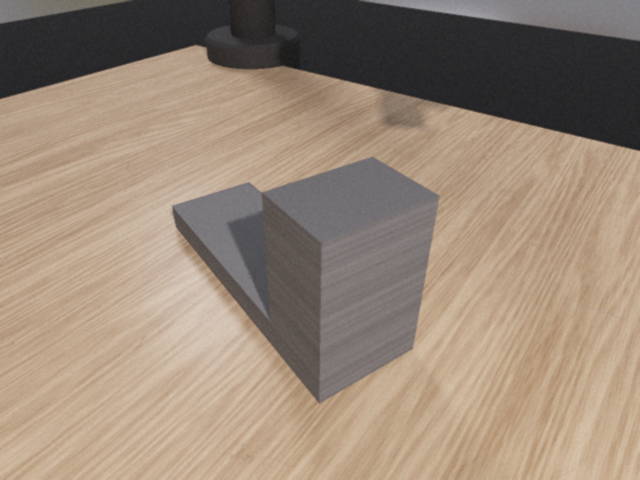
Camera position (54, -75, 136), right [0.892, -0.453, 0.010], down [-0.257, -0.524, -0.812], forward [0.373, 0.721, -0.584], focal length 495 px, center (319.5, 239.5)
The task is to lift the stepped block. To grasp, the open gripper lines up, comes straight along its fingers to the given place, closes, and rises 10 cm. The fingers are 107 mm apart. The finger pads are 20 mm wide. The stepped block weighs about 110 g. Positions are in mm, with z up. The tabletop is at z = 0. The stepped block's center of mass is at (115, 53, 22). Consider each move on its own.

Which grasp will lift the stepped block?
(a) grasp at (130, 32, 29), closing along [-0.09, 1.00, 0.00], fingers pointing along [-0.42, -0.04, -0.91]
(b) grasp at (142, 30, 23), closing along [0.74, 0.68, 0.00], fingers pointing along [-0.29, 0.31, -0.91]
(a)

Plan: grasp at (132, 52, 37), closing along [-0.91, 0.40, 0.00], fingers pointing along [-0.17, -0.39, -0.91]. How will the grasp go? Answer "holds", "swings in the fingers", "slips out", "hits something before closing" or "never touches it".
slips out

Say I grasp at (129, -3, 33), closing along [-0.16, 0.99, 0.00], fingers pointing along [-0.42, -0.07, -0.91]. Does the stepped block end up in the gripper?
Yes.

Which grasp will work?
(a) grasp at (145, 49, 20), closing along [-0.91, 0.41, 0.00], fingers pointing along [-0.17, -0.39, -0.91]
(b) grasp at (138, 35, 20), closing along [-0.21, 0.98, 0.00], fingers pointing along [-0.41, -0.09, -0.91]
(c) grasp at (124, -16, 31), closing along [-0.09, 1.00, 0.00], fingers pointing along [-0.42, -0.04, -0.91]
(b)

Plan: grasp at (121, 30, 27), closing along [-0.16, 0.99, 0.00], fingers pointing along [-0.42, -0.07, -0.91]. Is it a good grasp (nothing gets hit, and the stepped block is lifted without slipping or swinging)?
Yes.

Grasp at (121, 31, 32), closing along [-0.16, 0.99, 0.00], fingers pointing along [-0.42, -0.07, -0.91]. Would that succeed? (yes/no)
yes

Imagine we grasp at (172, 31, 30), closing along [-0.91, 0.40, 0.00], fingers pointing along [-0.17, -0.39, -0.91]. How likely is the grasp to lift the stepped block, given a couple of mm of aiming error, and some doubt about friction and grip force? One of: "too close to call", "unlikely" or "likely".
unlikely

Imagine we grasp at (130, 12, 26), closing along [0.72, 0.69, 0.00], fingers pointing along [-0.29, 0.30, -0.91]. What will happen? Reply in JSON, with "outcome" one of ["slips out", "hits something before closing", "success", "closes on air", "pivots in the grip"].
{"outcome": "slips out"}

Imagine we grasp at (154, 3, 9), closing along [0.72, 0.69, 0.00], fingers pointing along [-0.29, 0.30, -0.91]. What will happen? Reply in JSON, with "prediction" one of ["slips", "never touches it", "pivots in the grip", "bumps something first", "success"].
{"prediction": "never touches it"}
